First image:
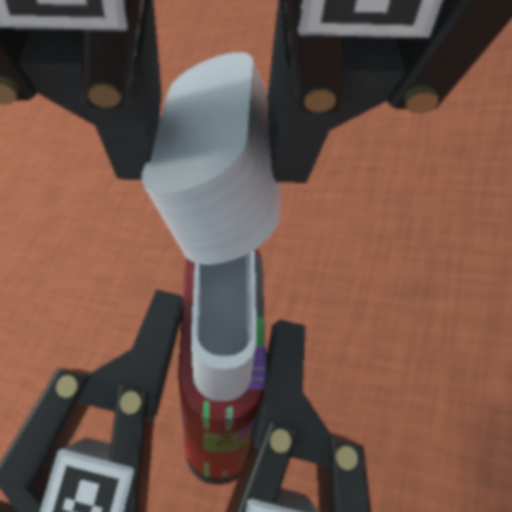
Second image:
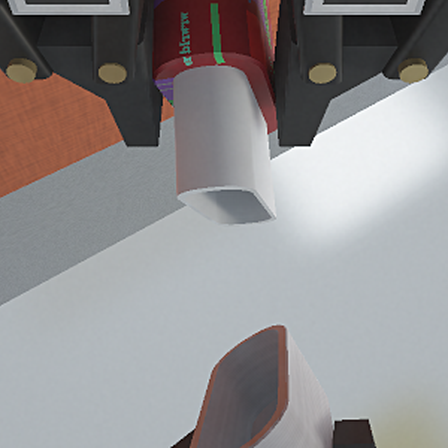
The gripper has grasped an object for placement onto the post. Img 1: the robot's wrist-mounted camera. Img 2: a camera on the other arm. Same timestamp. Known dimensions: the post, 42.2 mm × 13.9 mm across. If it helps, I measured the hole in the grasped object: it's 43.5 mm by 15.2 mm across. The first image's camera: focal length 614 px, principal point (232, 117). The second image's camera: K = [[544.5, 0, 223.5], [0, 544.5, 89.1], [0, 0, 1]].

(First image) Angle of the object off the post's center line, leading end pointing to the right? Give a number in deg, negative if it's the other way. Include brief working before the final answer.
Leading end at (235, 178)
10 mm back along its center line: (215, 138)
If it were straight, that would be at (237, 146)
The difference has a component of 22.2 px to the left
At about 5.28 px/mm, that's 22.2 / 5.28 = 4.2 mm
Its back end leans asin(4.2 / 10) = 25° that way, so its leading end points to the right
So: 25
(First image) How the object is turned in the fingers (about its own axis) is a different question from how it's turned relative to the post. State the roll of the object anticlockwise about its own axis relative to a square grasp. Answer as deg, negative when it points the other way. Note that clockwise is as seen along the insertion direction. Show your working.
Across its leading end, its midline runs from (192, 190) to (280, 164)
Square in the fingers, that would run from (191, 193) to (280, 162)
So it's rolled about 4° clockwise
So: -4
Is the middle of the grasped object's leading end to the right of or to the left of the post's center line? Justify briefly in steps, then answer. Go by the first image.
Leading end at (235, 178), post at (224, 275)
Gap along the axis ≈ 30.9 mm
Pushed straight on, it lands at (231, 254)
Its miss has a component of 5.1 px to the right
Scale that way ≈ 4.27 px/mm
Offset = 5.1 / 4.27 = 1.2 mm
So: right
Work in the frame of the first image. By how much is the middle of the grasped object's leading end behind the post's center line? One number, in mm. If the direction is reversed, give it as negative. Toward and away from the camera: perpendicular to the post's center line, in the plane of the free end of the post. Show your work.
The first image: leading end at (235, 178), post at (224, 275)
The second image: leading end at (243, 383), post at (232, 209)
Let g be the gap along the axis, d the offset away from the first image's camera, and s the offset to the right in the first image
s ≈ 1.2 mm
In the first image it looks 18.9 mm out along the axis: 0.45 g + 0.89 d - 0.01 s = 18.9
In the second image it looks 31.4 mm out along the axis: 0.98 g + 0.18 d + 0.02 s = 31.4
Solving: g = 31.0 mm, d = 5.6 mm
So: 5.6
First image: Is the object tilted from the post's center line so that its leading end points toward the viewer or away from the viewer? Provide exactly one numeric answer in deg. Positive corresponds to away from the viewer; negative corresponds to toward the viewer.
-19
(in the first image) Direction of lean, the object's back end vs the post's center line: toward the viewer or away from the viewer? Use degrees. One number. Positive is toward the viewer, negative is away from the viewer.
-19
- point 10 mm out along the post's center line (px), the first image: (225, 254)
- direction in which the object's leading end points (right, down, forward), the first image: [0.38, 0.81, 0.45]
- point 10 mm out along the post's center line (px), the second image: (236, 262)
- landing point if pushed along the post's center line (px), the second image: (231, 214)
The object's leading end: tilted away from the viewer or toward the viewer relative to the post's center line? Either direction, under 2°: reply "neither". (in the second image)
toward
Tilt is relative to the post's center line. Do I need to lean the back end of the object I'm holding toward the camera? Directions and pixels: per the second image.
Yes.
